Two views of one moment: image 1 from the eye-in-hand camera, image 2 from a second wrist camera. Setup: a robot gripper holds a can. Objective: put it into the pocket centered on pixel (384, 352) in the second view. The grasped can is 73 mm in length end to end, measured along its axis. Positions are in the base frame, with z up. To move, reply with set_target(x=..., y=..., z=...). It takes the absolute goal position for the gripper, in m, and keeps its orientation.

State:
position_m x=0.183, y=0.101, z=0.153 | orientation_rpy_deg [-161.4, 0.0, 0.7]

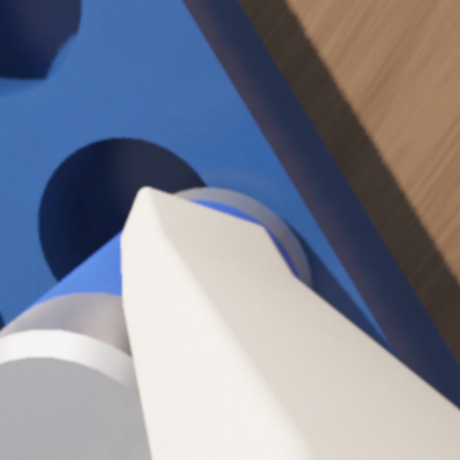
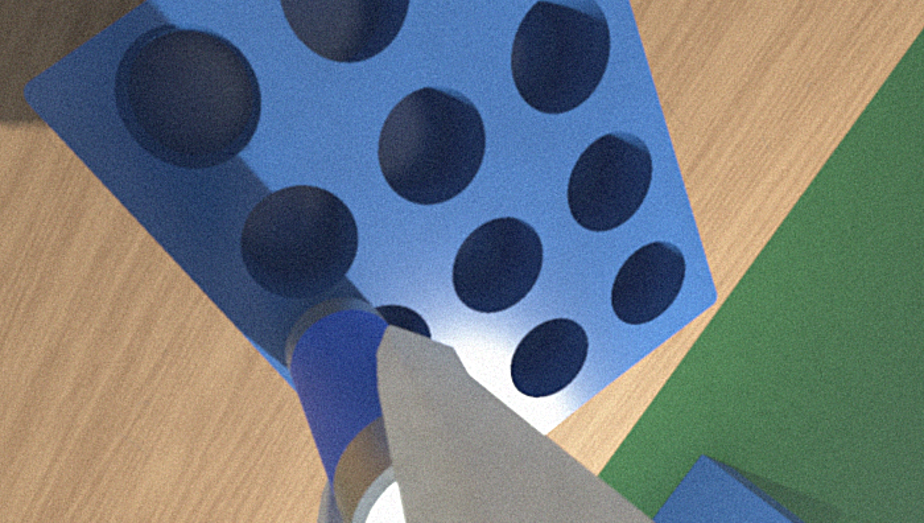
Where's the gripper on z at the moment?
0.153
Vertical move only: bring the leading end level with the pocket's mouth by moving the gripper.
set_target(x=0.183, y=0.101, z=0.152)
